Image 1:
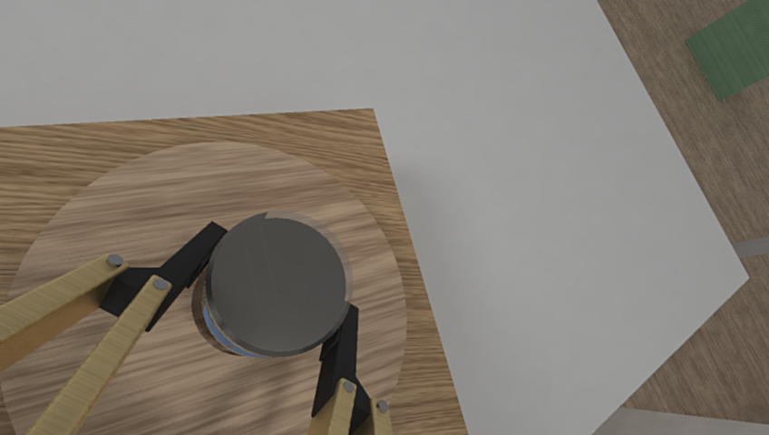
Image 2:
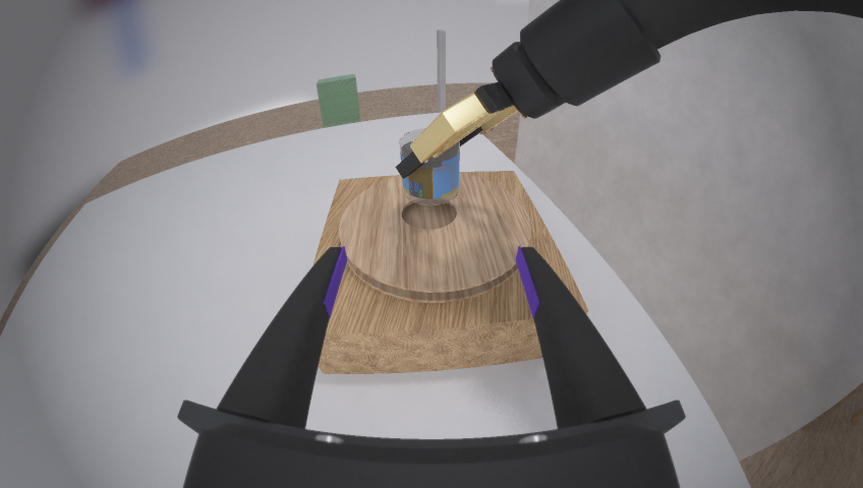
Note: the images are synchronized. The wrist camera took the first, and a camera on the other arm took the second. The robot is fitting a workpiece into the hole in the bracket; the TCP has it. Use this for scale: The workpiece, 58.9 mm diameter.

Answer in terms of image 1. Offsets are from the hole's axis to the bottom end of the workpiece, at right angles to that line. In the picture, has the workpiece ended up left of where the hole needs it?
No
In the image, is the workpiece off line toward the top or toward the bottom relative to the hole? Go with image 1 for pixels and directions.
Toward the bottom
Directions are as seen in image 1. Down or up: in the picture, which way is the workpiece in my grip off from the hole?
down
